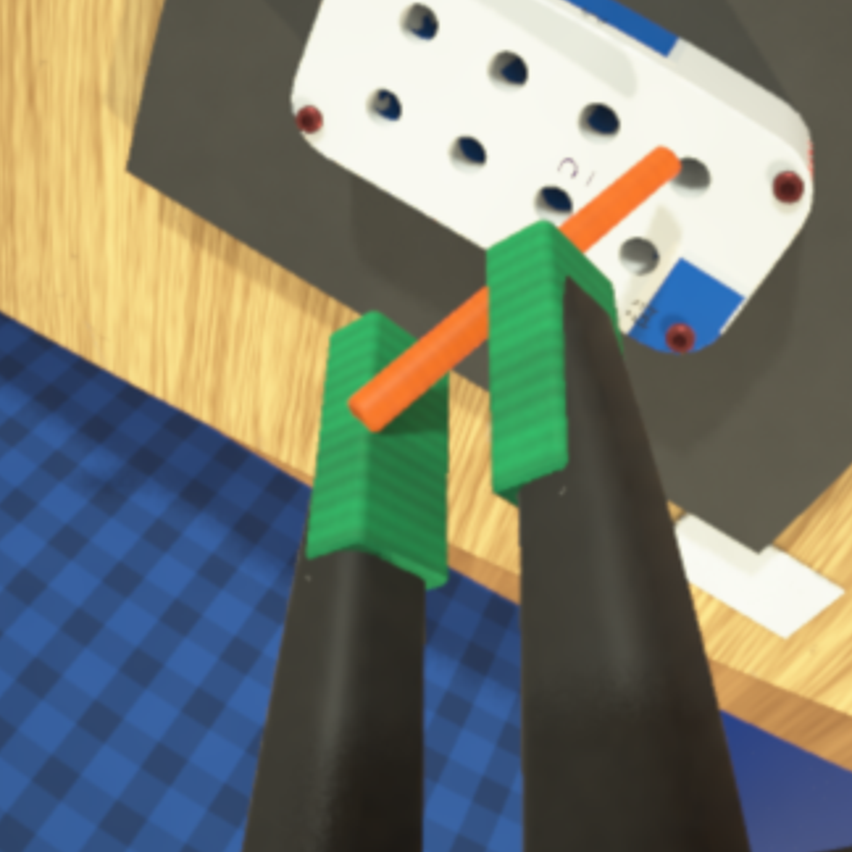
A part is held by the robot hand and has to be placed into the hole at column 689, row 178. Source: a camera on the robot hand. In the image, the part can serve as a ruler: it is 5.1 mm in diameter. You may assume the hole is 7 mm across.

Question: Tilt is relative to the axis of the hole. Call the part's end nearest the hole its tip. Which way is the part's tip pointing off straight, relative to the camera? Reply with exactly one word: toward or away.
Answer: toward
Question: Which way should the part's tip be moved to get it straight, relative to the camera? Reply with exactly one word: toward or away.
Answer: away
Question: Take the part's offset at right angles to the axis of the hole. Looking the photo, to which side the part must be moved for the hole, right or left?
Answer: Right
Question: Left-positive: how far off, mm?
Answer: 3.9 mm
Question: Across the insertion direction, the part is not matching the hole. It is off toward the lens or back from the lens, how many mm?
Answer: Toward the lens, 4.5 mm.
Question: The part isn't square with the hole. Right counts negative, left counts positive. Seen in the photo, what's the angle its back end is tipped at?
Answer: 21°
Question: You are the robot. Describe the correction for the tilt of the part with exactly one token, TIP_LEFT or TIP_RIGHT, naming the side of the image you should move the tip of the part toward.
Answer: TIP_LEFT
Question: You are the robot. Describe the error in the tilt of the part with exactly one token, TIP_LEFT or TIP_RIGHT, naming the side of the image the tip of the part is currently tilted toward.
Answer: TIP_RIGHT
